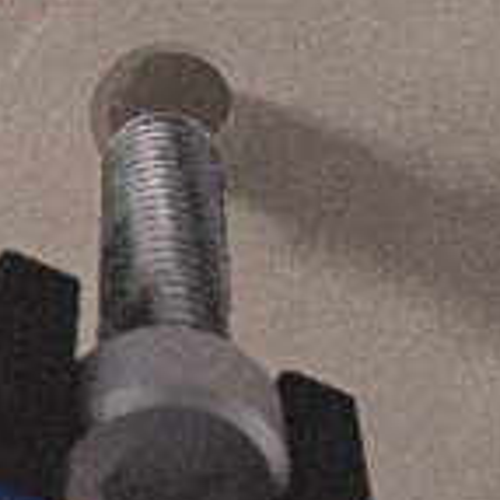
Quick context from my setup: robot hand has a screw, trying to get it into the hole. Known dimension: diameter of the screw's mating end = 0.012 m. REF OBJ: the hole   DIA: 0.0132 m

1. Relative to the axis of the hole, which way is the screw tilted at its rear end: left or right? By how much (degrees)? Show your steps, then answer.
Leading end at (162, 163)
50 mm back along its center line: (166, 461)
If it were straight, that would be at (163, 449)
The difference has a component of 3.0 px right
At about 12.94 px/mm, that's 3.0 / 12.94 = 0.2 mm
Its rear end leans asin(0.2 / 50) = 0° that way
Answer: 0°
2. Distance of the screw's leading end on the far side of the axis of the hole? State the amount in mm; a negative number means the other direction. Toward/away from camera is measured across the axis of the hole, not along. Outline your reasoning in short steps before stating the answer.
Leading end at (162, 163), hole at (170, 118)
Gap along the axis ≈ 10.5 mm
Pushed straight in, it lands at (162, 118)
Its miss has a component of 0.1 px away from the camera
Scale that way ≈ 8.9 px/mm
Offset = 0.1 / 8.9 = 0.0 mm
Answer: 0.0
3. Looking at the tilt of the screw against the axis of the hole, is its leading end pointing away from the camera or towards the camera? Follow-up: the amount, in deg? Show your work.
Leading end at (162, 163)
50 mm back along its center line: (166, 461)
If it were straight, that would be at (163, 449)
The difference has a component of 12.1 px away from the camera
At about 10.64 px/mm, that's 12.1 / 10.64 = 1.1 mm
Its rear end leans asin(1.1 / 50) = 1° that way, so its leading end points towards the camera
Answer: Towards, 1°
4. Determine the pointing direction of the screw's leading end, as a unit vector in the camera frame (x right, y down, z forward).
[0.00, -0.58, 0.81]
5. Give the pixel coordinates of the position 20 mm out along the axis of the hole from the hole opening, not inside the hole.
(172, 207)
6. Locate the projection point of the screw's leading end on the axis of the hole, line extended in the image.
(171, 163)
